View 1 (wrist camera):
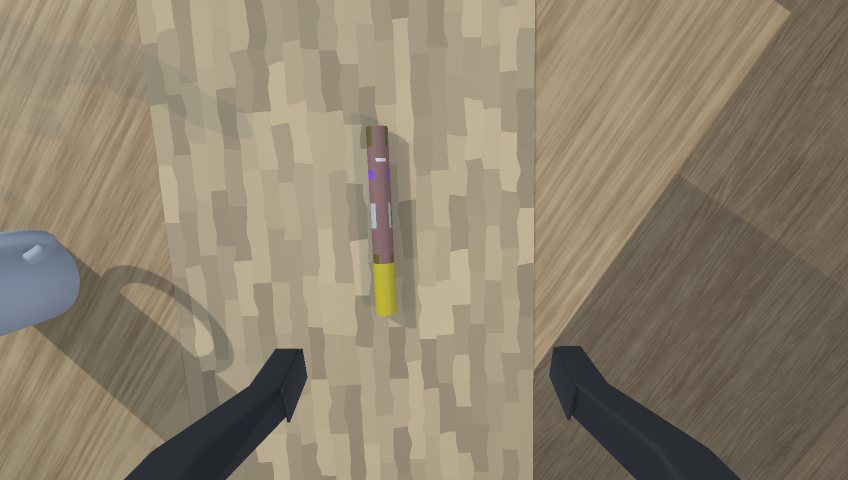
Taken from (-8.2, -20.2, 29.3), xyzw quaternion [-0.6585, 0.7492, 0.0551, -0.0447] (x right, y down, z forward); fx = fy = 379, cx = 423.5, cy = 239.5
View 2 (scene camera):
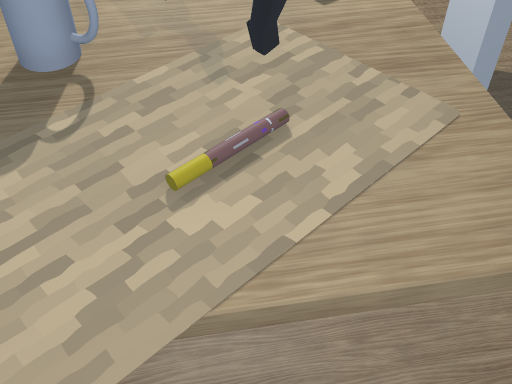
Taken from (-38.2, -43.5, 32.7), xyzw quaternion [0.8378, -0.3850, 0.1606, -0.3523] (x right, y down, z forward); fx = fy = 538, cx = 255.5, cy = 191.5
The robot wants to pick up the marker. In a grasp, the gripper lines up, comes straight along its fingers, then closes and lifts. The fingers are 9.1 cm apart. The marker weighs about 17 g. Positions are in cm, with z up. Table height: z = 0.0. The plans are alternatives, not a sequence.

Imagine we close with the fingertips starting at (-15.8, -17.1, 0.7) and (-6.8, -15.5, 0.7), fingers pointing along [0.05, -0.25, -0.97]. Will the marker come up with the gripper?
No

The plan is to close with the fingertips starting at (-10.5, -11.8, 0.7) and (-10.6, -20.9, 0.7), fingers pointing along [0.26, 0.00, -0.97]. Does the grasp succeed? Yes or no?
Yes

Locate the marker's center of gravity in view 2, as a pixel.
(231, 146)

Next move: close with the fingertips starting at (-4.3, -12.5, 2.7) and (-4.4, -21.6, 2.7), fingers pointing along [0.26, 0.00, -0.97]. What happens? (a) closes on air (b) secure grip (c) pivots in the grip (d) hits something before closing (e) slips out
a

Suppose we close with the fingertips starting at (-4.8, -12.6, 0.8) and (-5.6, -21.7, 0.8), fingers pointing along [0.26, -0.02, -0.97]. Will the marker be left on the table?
No

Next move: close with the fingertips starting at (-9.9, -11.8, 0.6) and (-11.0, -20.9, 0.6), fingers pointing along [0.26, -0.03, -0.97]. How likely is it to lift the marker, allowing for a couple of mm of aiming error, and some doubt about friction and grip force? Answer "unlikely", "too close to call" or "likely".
likely

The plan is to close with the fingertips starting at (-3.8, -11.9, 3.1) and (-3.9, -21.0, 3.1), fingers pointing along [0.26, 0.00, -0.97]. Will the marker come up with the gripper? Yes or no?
No

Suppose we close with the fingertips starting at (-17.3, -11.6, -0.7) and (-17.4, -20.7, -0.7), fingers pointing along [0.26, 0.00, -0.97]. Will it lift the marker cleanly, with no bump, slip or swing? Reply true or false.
false

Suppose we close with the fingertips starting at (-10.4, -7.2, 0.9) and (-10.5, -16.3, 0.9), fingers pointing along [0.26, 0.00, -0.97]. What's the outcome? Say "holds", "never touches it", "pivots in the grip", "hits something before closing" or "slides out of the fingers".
hits something before closing
